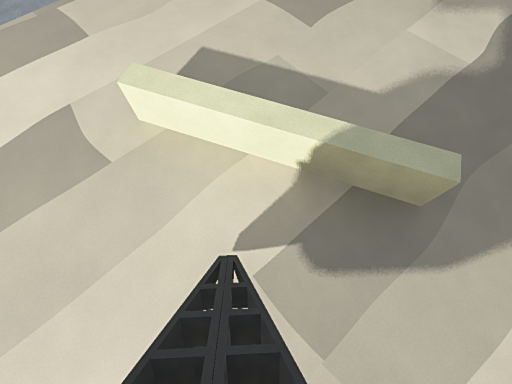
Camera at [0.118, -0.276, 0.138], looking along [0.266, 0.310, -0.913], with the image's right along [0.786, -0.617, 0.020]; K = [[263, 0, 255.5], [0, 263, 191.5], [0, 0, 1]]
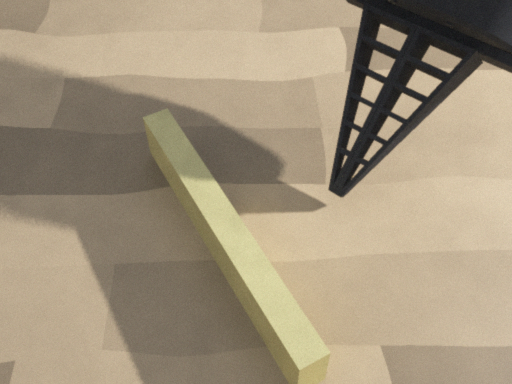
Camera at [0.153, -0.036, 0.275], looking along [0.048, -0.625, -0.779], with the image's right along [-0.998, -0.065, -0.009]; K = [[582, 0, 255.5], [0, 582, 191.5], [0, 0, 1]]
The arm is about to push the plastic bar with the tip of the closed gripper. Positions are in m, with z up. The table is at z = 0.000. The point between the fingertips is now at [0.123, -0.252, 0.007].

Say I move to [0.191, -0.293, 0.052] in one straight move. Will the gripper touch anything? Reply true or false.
false

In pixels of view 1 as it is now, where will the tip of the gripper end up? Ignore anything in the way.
[444, 210]

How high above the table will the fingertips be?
0.052 m
